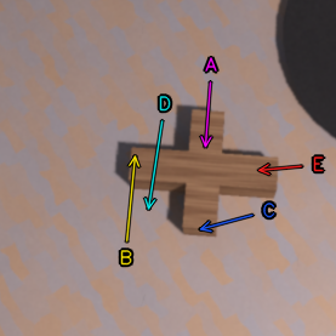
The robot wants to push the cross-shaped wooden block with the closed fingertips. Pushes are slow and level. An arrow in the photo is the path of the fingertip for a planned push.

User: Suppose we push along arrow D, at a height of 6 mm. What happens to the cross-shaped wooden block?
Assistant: It slides, and turns counterclockwise by about 50° (seen from above).
